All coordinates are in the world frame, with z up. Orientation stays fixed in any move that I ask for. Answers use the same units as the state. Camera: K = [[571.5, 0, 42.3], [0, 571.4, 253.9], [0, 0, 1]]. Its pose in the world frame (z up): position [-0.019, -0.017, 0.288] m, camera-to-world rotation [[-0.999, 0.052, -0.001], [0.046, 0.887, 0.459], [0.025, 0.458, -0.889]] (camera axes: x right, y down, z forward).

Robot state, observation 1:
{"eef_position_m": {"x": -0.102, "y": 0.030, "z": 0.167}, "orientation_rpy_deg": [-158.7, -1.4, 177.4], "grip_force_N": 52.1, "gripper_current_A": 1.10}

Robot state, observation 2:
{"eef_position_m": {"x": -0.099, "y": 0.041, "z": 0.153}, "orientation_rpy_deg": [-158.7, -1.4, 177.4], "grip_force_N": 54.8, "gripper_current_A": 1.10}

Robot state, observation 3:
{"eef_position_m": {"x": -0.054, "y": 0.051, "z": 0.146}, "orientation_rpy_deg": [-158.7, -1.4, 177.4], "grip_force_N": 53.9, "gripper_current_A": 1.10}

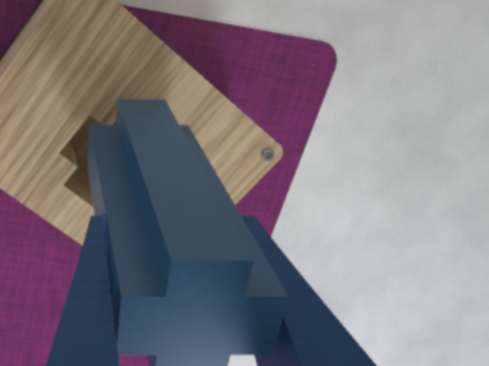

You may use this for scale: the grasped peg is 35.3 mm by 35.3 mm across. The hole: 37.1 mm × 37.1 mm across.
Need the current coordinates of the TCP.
{"x": -0.054, "y": 0.051, "z": 0.146}
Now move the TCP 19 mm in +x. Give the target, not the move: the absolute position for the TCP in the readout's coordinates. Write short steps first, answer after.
Now at {"x": -0.054, "y": 0.051, "z": 0.146}
Move by {"x": 0.019, "y": 0.000, "z": 0.000}
x: -0.054 + 0.019 = -0.035
y: 0.051 + 0.000 = 0.051
z: 0.146 + 0.000 = 0.146
Answer: {"x": -0.035, "y": 0.051, "z": 0.146}
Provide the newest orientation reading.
[-158.7, -1.4, 177.4]
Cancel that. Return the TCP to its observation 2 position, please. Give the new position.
{"x": -0.099, "y": 0.041, "z": 0.153}
